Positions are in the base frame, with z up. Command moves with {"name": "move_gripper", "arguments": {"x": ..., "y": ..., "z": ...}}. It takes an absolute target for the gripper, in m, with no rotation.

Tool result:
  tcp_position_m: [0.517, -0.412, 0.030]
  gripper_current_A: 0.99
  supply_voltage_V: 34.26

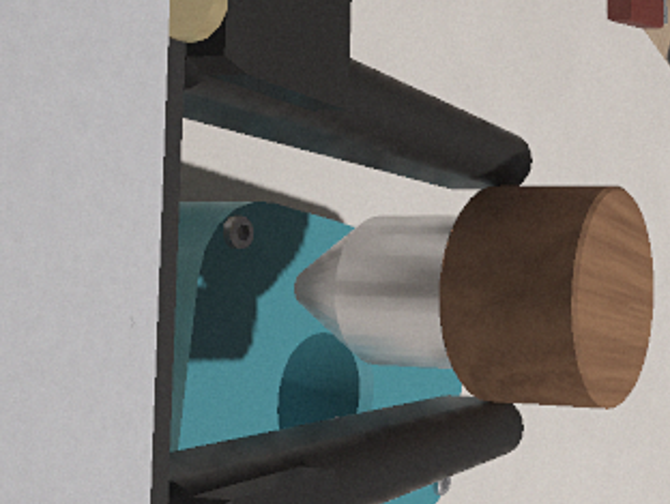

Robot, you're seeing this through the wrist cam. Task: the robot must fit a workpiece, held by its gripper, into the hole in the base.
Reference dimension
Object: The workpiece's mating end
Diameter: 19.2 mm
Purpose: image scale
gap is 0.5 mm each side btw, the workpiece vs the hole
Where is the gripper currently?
[0.517, -0.412, 0.030]
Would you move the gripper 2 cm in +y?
{"name": "move_gripper", "arguments": {"x": 0.517, "y": -0.392, "z": 0.030}}
